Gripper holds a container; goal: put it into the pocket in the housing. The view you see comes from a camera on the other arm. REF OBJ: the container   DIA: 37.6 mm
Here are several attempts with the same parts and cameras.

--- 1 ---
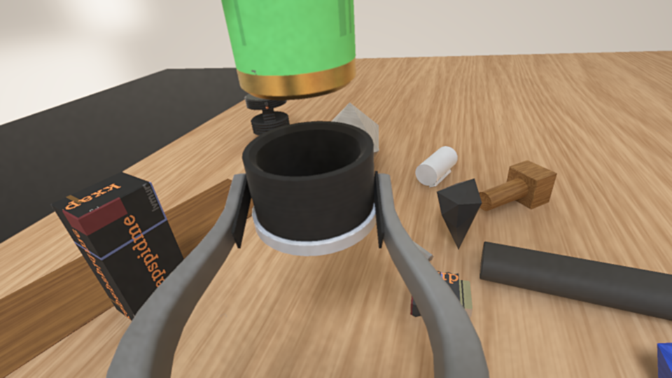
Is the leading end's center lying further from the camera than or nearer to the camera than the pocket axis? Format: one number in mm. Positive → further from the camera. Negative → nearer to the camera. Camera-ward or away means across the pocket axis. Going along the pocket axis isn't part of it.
0
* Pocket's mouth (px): (308, 146)
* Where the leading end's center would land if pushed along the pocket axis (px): (307, 145)
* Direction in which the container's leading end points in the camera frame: [0.07, 0.83, 0.55]
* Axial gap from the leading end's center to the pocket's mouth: 23 mm

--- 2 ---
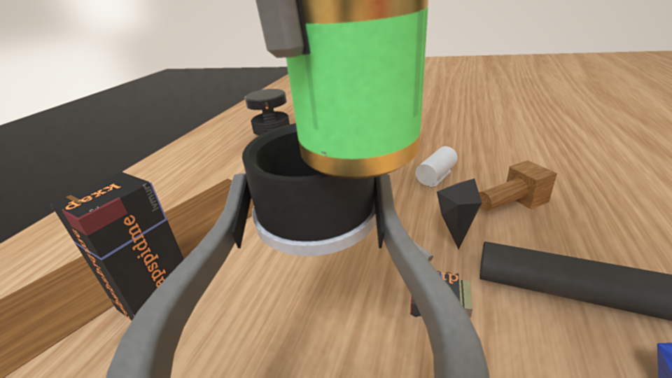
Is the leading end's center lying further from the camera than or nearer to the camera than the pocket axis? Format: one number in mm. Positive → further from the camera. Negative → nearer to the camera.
-15
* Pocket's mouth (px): (308, 146)
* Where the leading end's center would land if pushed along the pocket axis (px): (359, 161)
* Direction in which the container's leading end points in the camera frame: [0.08, 0.83, 0.56]
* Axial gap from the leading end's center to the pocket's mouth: 4 mm

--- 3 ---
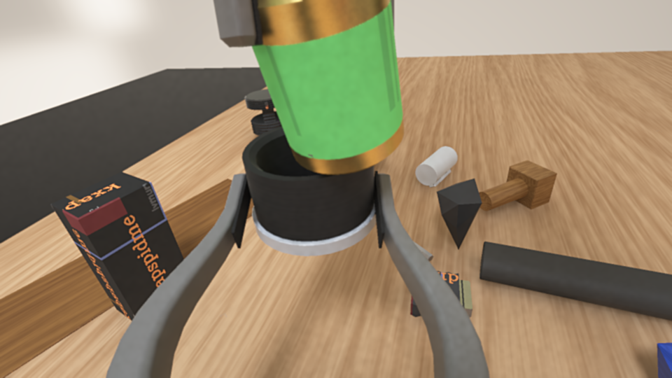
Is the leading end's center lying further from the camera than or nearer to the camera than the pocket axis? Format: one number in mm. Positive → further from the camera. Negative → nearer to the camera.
-9
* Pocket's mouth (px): (308, 146)
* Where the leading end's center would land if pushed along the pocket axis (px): (348, 153)
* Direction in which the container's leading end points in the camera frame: [0.22, 0.72, 0.66]
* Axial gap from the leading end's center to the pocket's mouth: 5 mm

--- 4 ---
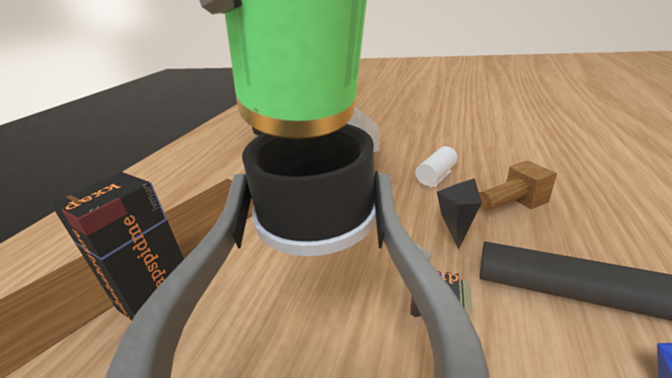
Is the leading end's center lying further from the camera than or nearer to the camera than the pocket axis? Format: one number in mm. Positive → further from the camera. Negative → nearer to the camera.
-3
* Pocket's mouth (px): (308, 146)
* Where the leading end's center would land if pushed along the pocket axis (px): (302, 150)
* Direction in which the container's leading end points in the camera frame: [-0.07, 0.74, 0.67]
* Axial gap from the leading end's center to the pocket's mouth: 15 mm
